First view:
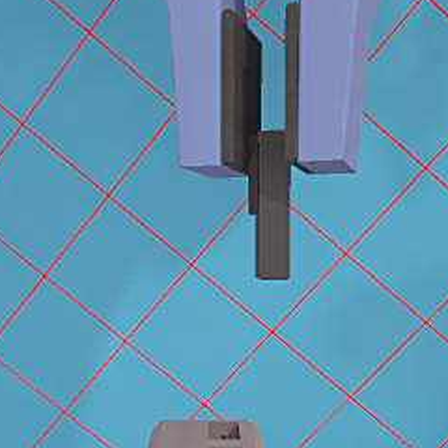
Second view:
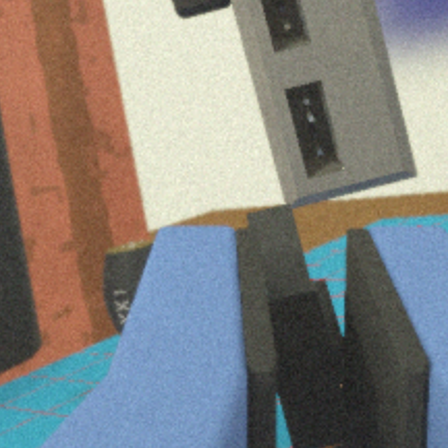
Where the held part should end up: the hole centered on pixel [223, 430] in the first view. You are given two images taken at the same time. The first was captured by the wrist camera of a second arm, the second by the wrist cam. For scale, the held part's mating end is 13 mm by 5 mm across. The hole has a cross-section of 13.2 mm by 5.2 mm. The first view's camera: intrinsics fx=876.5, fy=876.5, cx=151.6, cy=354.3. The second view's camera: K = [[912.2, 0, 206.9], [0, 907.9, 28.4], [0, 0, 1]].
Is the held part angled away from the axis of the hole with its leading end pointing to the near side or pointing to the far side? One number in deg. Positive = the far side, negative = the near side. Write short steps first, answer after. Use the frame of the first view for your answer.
If it were straight, the held part would be seen about 87° from end-on
It's seen about 89° from end-on
Its back end leans 89 - 87 = 2° to the far side, so its leading end points to the near side
Final answer: -2

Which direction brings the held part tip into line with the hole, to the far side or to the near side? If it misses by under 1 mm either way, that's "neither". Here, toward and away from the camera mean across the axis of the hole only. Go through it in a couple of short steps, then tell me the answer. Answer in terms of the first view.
The first view: leading end at (271, 278), hole at (223, 430)
The second view: leading end at (282, 260), hole at (314, 130)
Let g be the gap along the axis, d the offset away from the first view's camera, and s the offset to the right in the first view
s ≈ 8.0 mm
In the first view it looks 25.8 mm out along the axis: 0.98 g + 0.22 d - 0.01 s = 25.8
In the second view it looks 11.7 mm out along the axis: 0.26 g + 0.94 d - 0.22 s = 11.7
Solving: g = 24.7 mm, d = 7.5 mm
Final answer: Near side

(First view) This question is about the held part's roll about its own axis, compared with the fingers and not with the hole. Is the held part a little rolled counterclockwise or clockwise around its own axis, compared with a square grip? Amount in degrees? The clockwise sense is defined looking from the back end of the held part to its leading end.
Counterclockwise, 15°
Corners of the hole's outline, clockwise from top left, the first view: (207, 422), (237, 422), (241, 439), (208, 439)
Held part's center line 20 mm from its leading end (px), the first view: (272, 159)
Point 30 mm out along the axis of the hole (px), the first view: (223, 249)
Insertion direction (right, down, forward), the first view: [0.01, 0.99, 0.13]
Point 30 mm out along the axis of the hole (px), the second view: (347, 198)
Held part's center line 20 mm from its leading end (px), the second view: (300, 351)
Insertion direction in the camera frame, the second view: [0.00, -0.13, 0.99]
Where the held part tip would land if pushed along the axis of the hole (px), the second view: (268, 192)
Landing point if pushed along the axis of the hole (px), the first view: (270, 421)
